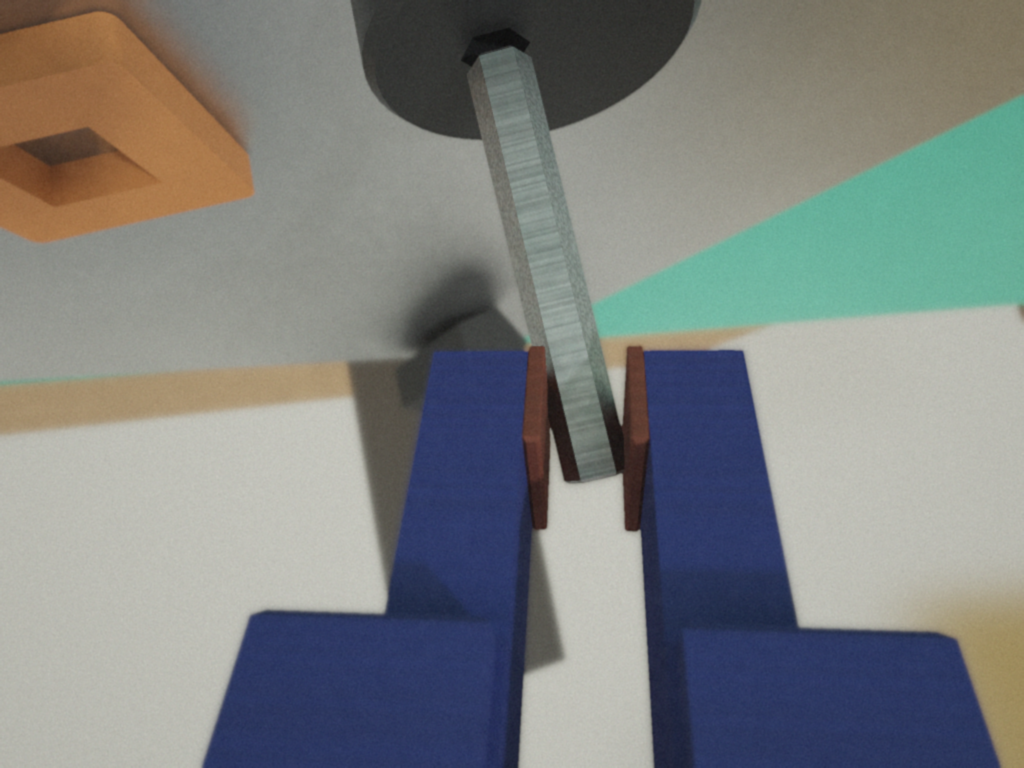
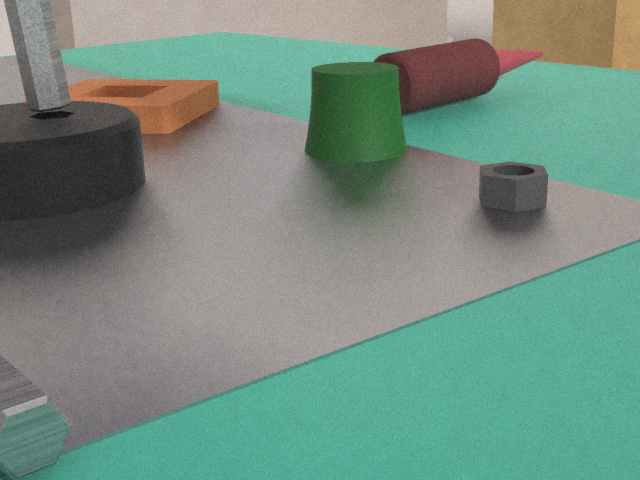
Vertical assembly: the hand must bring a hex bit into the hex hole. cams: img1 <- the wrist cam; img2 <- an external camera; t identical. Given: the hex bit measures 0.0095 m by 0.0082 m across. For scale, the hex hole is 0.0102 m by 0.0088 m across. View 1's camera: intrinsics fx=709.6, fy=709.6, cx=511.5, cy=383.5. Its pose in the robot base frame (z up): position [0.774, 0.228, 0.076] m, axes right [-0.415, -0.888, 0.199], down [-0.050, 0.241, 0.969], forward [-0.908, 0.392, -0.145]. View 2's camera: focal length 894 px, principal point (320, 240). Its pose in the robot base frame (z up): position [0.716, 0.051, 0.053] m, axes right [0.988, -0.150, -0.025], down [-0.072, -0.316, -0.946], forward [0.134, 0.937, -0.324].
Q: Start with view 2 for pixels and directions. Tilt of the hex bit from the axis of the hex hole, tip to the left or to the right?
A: right
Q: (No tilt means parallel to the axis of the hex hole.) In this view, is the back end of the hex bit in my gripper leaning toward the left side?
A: Yes
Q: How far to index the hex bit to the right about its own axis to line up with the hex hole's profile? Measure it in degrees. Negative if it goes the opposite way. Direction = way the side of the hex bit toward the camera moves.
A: 2
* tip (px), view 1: (498, 62)
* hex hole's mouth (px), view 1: (495, 51)
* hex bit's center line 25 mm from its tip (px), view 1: (538, 231)
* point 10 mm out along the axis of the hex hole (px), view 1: (509, 115)
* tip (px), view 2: (50, 108)
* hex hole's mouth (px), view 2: (52, 115)
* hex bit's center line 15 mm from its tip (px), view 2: (35, 40)
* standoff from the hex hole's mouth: 1.6 mm
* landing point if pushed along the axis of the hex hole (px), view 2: (51, 115)
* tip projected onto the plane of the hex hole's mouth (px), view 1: (495, 52)
